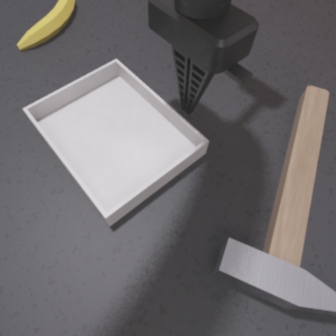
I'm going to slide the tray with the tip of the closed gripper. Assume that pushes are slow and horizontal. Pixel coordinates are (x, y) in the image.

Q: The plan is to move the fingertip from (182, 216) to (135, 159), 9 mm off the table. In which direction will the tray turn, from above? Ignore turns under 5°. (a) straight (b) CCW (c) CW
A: a
